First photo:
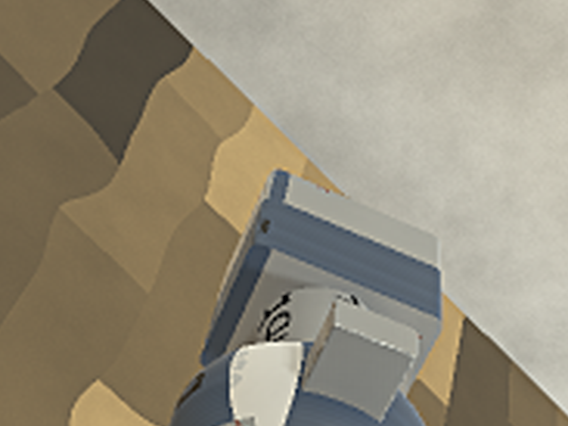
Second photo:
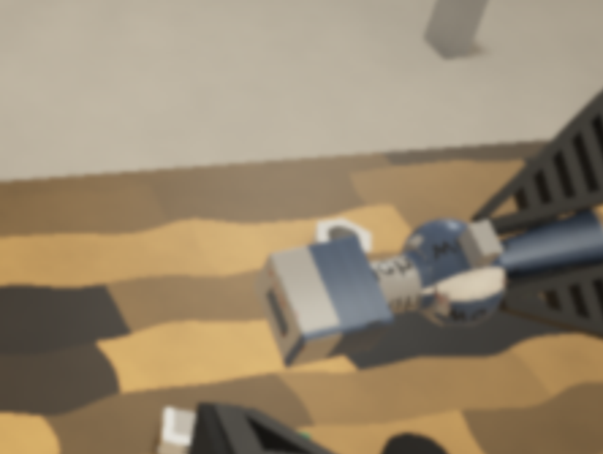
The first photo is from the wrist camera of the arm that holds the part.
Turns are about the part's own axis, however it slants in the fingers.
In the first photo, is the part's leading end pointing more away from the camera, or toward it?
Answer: Away

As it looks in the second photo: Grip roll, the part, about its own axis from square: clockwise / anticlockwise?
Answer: Anticlockwise

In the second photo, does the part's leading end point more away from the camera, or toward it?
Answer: Toward

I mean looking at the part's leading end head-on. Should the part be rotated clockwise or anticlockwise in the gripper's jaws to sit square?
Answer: Clockwise
